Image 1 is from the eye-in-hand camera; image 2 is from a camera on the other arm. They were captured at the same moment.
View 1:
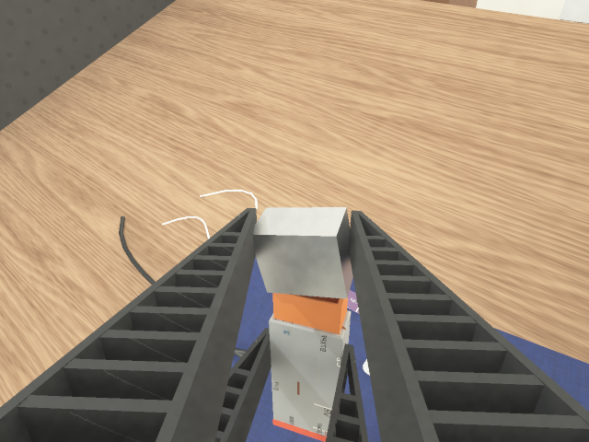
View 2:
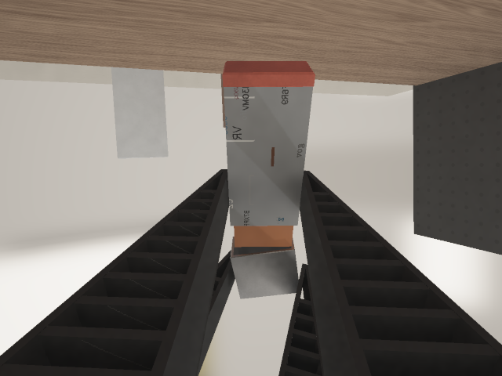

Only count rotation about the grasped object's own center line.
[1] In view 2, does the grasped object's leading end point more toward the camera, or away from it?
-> Toward
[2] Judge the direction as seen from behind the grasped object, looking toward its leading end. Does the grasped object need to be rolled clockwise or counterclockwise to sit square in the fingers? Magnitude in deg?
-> 16° counterclockwise
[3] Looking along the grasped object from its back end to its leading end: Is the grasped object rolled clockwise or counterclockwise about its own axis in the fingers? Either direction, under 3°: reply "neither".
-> Clockwise
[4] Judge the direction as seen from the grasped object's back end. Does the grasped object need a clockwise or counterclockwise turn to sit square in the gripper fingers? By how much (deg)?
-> 16° counterclockwise
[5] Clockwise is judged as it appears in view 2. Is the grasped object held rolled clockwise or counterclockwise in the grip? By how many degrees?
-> 16° counterclockwise
